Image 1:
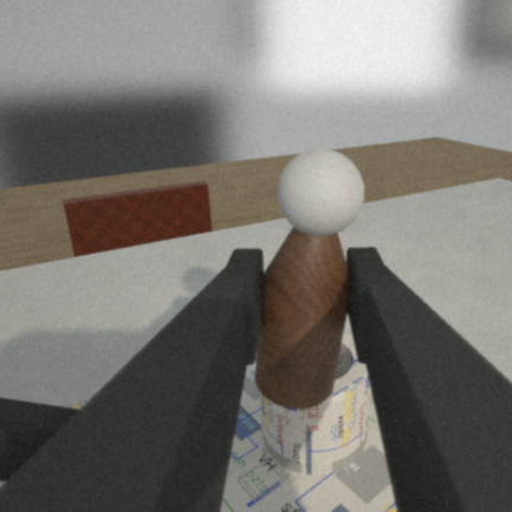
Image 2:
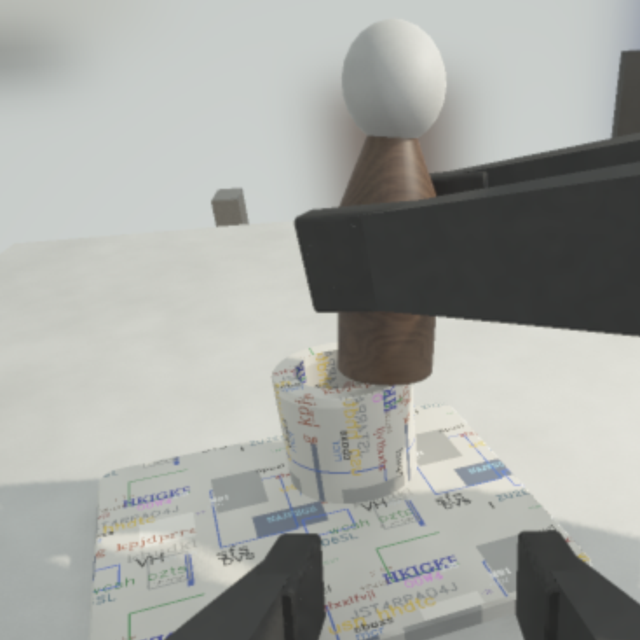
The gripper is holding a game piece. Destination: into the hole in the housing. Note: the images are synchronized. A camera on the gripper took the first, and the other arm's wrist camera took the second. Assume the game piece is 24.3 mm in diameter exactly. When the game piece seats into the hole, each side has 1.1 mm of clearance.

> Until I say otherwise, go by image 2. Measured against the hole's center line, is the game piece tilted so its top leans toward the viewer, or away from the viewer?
away
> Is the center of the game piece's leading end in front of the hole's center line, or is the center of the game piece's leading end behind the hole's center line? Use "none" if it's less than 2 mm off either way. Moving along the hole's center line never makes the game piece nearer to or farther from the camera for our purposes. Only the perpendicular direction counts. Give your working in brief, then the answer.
Image 2: leading end at [385, 370], hole at [341, 367]
Image 1: leading end at [294, 379], hole at [314, 357]
Let g be the gap along the axis, d the offset away from image 2's camera, and s the offset to the right in image 2
s ≈ 11.4 mm
In image 2 it looks -1.8 mm out along the axis: 0.92 g + 0.39 d - 0.01 s = -1.8
In image 1 it looks -6.2 mm across the axis (right is positive): 0.88 d + 0.47 s = -6.2
Solving: g = 3.7 mm, d = -13.1 mm
So: in front
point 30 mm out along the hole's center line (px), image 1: [314, 279]
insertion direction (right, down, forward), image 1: [0.01, 0.93, 0.37]
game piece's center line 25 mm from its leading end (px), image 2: [388, 267]
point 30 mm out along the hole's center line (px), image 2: [327, 254]
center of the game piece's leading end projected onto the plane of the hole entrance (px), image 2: [386, 384]
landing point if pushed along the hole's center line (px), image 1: [294, 390]
